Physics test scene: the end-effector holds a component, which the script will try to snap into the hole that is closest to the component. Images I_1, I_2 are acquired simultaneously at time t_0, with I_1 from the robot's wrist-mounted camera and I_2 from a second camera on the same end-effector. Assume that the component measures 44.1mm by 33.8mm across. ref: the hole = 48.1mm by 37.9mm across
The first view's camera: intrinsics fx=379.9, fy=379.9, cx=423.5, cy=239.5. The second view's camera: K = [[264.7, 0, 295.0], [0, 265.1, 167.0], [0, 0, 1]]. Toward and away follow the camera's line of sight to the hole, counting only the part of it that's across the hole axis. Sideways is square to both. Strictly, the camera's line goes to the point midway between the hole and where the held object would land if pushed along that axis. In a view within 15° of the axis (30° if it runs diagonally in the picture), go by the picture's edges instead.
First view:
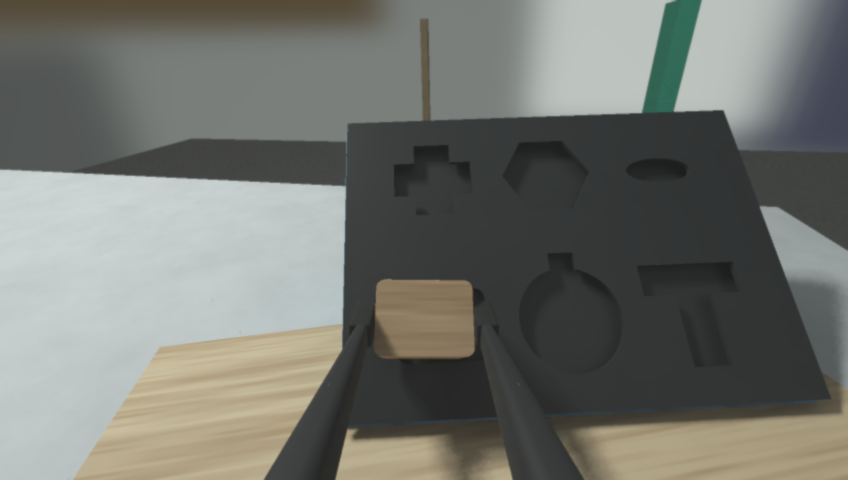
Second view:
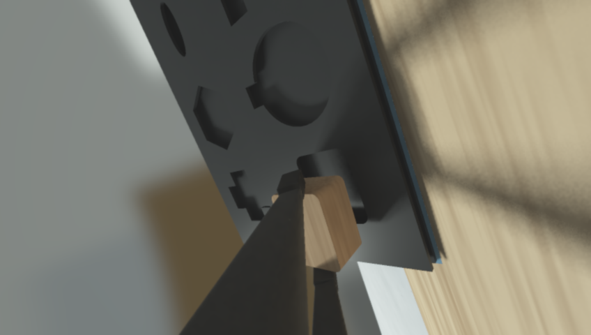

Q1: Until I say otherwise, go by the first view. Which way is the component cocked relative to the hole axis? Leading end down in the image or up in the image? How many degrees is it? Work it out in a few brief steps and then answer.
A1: Leading end at [422, 323]
20 mm back along its center line: [424, 318]
If it were straight, that would be at [422, 317]
The difference has a component of 0.3 px down in the image
At about 2.21 px/mm, that's 0.3 / 2.21 = 0.1 mm
Its rear end leans asin(0.1 / 20) = 0° that way
Answer: 0°
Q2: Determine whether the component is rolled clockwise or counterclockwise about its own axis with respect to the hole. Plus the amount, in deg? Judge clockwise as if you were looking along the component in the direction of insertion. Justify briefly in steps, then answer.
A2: Across its leading end, its midline runs from [378, 323] to [465, 323]
Matched to the hole, that would run from [378, 325] to [465, 321]
So it's rolled about 3° clockwise
Answer: Clockwise, 3°
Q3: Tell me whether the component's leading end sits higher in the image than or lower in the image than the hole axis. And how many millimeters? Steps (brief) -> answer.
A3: Leading end at [422, 323], hole at [442, 325]
Gap along the axis ≈ 8.2 mm
Pushed straight in, it lands at [422, 325]
Its miss has a component of 0.3 px down in the image
Scale that way ≈ 1.93 px/mm
Offset = 0.3 / 1.93 = 0.2 mm
Answer: Lower, 0.2 mm
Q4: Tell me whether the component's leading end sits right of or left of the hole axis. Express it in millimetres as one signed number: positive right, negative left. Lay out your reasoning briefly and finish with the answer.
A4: Leading end at [422, 323], hole at [442, 325]
Gap along the axis ≈ 8.2 mm
Pushed straight in, it lands at [422, 325]
Its miss has a component of 19.6 px left
Scale that way ≈ 1.89 px/mm
Offset = 19.6 / 1.89 = 10.4 mm
Answer: -10.4
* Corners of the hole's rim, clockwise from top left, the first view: [395, 291], [483, 287], [491, 360], [397, 365]
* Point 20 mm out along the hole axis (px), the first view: [444, 319]
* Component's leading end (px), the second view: [328, 211]
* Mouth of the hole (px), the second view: [330, 189]
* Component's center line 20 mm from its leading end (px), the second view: [308, 228]
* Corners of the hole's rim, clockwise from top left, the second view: [293, 157], [342, 146], [370, 224], [319, 223]
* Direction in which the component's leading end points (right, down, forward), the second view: [0.62, -0.36, 0.70]
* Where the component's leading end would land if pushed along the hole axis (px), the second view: [335, 204]
